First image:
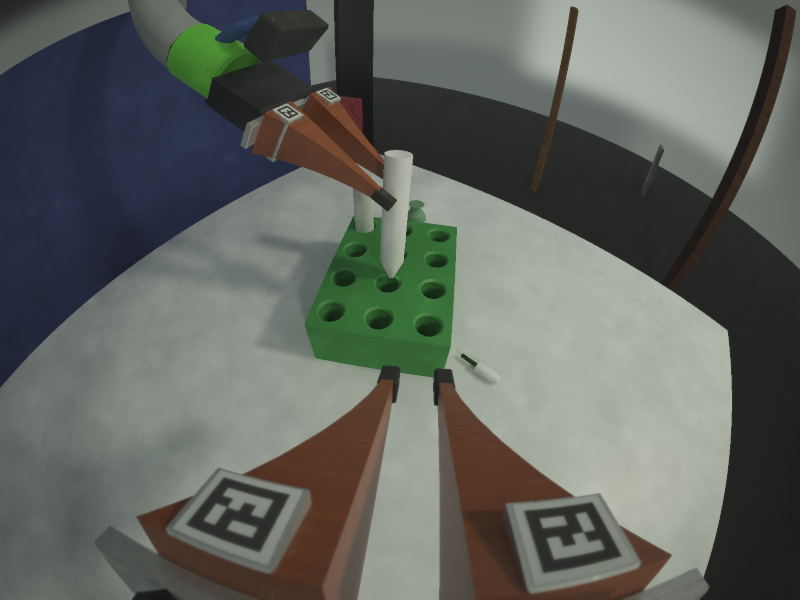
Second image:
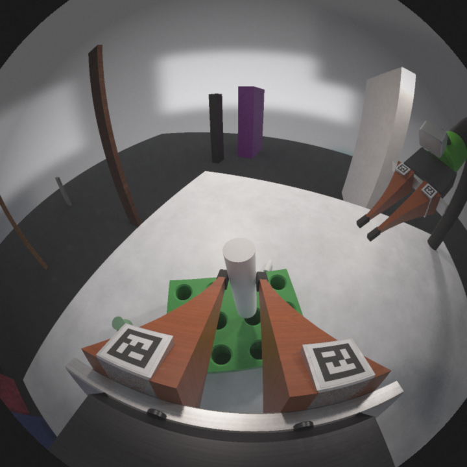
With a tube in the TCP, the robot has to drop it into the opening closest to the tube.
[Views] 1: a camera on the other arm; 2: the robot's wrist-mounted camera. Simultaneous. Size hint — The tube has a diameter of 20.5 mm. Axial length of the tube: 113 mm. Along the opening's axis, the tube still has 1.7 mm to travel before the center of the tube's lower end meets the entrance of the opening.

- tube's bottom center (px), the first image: (390, 276)
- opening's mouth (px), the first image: (387, 282)
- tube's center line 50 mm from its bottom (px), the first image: (393, 228)
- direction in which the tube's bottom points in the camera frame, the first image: [-0.07, 0.74, 0.67]
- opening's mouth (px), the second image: (253, 316)
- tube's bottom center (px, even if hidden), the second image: (247, 315)
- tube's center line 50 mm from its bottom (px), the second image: (244, 295)
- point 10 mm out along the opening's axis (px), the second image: (254, 313)
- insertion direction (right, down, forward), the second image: [0.01, 0.73, 0.68]
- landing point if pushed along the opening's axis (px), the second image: (247, 315)
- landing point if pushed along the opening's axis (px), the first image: (390, 277)
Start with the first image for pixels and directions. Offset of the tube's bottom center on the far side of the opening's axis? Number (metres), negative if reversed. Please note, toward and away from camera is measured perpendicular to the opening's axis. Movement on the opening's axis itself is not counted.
0.0063
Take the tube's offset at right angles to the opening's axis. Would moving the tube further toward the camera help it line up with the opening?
Yes
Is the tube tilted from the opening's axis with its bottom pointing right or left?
left
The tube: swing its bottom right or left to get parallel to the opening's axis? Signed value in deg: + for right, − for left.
2
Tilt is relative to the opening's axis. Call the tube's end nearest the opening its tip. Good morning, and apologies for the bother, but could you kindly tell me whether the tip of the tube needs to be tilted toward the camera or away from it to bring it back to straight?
Away
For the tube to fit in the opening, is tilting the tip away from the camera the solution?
Yes
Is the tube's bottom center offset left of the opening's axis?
no
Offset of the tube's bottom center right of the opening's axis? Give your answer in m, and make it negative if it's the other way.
0.0030
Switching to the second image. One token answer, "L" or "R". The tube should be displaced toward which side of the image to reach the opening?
R
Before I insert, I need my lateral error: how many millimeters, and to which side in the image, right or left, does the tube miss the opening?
6.9 mm, left
